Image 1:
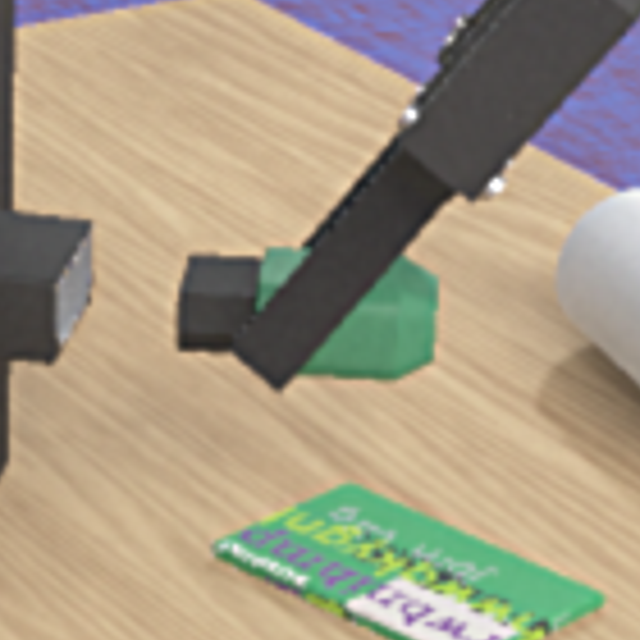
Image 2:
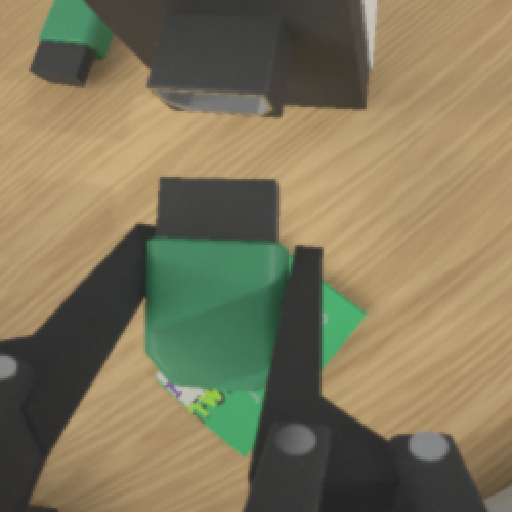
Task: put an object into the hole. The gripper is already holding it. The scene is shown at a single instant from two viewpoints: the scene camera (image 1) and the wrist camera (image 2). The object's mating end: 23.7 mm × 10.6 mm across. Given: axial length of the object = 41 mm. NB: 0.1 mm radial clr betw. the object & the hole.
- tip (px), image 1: x=182, y=304
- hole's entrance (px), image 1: x=74, y=291
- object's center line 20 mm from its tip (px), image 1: x=306, y=311
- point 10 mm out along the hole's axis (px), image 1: x=135, y=299
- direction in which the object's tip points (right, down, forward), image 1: [-1.00, -0.07, 0.06]
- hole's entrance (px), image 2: x=214, y=103
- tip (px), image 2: x=221, y=183
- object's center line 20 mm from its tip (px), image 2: x=218, y=281
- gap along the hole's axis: 16.8 mm
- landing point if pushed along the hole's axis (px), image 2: x=234, y=107
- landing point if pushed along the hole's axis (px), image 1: x=80, y=292
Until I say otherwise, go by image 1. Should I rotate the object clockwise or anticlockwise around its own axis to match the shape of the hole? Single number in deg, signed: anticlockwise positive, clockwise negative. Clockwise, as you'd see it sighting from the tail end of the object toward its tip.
+7
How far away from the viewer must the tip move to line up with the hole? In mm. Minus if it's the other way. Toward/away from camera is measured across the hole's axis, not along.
-4.5
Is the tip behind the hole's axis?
yes
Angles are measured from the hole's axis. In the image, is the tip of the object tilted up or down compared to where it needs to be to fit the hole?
down
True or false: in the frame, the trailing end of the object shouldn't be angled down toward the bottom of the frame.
False
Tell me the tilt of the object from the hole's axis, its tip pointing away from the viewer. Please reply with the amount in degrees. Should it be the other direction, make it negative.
-6
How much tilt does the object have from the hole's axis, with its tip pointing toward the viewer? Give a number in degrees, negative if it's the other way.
+6
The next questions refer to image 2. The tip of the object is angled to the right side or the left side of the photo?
It is angled to the left side.
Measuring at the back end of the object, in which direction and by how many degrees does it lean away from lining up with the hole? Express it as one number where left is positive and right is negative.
-6°
